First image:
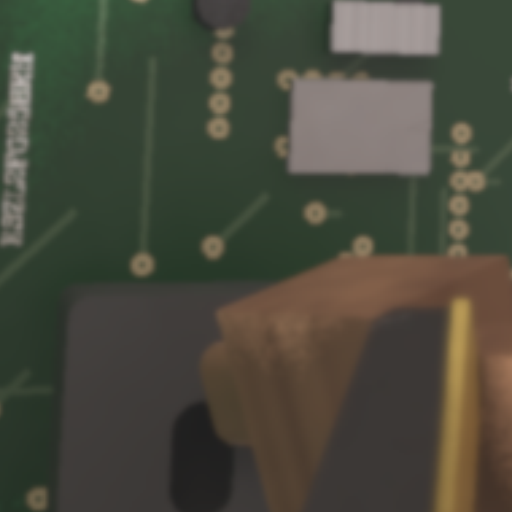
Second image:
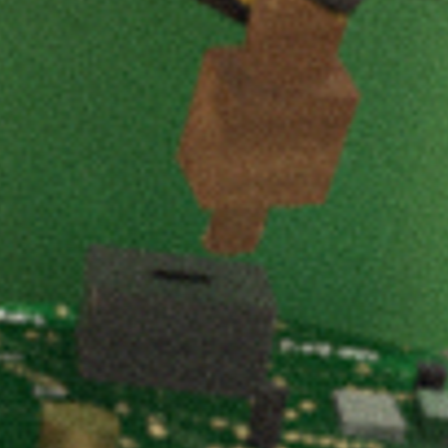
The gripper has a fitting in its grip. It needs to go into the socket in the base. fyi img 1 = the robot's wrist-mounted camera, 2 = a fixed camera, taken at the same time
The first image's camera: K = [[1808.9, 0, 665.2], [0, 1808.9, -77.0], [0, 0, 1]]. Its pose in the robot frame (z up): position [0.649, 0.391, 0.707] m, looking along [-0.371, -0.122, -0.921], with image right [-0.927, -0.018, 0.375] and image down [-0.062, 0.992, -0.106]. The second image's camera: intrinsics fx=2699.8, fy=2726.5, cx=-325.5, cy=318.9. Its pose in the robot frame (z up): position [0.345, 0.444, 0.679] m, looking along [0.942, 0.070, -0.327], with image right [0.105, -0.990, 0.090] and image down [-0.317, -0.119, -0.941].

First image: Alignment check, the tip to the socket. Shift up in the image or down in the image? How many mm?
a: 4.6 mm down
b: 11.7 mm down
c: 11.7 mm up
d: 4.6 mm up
a

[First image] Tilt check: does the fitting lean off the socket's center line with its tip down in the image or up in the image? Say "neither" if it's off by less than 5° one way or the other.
neither

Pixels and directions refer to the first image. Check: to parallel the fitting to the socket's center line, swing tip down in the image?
no

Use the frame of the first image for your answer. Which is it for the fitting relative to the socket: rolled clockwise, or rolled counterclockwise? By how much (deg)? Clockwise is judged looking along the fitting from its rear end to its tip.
19° counterclockwise

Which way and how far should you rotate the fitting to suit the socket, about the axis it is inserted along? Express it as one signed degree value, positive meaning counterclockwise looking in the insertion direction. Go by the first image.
-19°

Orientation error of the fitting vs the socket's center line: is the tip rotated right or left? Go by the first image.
left

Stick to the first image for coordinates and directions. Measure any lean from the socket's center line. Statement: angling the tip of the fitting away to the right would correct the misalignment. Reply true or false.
true

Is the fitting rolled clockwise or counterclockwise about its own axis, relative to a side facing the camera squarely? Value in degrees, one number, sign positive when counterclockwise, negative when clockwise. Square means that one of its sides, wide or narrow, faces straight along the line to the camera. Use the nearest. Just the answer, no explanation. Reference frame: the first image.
27

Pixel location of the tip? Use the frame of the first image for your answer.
(226, 391)

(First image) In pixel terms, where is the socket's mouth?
(202, 461)

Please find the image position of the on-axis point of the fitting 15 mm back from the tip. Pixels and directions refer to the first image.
(375, 406)

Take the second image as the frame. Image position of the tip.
(229, 246)

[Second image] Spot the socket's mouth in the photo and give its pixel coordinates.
(180, 276)

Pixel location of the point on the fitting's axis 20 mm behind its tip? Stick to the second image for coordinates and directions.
(274, 99)

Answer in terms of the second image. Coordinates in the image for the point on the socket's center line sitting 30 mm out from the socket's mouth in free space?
(223, 6)

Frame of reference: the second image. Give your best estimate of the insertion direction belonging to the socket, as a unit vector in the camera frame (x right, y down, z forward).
[-0.09, 0.94, 0.33]

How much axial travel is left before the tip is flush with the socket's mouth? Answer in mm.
4.2 mm

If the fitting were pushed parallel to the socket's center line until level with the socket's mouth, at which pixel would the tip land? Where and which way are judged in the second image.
(223, 282)

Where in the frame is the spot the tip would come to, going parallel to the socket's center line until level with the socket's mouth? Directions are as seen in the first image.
(215, 382)

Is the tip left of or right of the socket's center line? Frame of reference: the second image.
right

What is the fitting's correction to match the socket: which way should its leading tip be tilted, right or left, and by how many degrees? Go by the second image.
Right, 6 degrees

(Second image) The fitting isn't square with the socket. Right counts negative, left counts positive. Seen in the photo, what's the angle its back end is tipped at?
-6°
